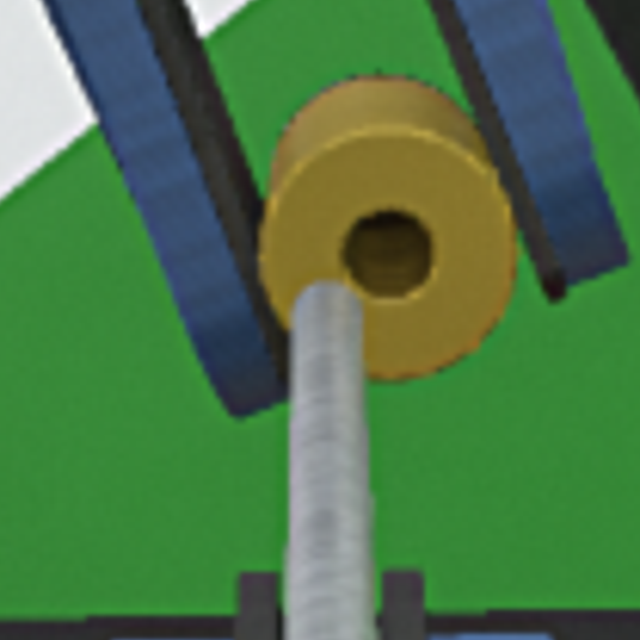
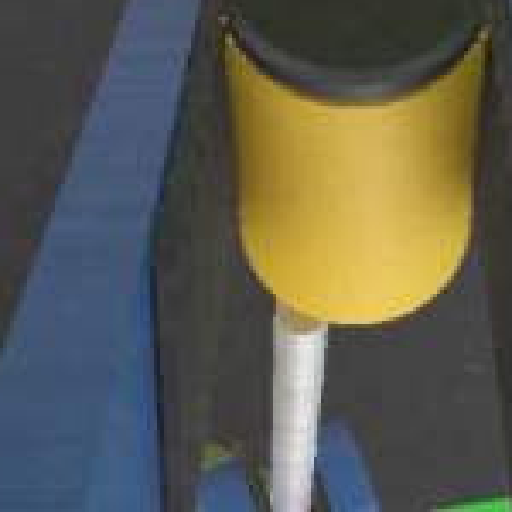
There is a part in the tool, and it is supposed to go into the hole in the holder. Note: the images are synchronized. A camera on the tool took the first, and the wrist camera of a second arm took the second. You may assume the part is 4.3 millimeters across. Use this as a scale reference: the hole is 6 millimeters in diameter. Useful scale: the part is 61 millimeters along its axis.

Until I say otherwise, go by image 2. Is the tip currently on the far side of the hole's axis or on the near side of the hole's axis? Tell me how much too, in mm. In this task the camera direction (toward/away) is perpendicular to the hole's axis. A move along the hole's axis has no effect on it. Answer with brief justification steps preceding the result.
Tip at [302, 307], hole at [354, 217]
Gap along the axis ≈ 11.8 mm
Pushed straight in, it lands at [298, 223]
Its miss has a component of 3.7 px to the near side
Scale that way ≈ 11.93 px/mm
Offset = 3.7 / 11.93 = 0.3 mm
Answer: 0.3 mm to the near side

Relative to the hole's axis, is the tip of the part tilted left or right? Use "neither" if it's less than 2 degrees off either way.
Right

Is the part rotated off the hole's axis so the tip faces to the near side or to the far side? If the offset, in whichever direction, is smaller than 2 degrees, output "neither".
Near side

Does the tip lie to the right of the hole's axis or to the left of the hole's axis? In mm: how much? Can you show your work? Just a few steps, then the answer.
Tip at [302, 307], hole at [354, 217]
Gap along the axis ≈ 11.8 mm
Pushed straight in, it lands at [298, 223]
Its miss has a component of 56.2 px left
Scale that way ≈ 13.24 px/mm
Offset = 56.2 / 13.24 = 4.2 mm
Answer: 4.2 mm left
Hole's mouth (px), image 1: [389, 256]
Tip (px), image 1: [327, 313]
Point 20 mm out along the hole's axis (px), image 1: [397, 325]
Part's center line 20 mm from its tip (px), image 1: [329, 449]
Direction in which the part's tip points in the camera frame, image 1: [-0.02, -0.30, 0.95]
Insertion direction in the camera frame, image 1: [-0.01, -0.16, 0.99]
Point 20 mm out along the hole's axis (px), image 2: [354, 354]
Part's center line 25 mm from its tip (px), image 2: [295, 414]
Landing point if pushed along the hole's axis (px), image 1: [328, 273]

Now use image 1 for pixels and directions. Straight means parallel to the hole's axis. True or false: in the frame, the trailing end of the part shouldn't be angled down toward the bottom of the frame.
True
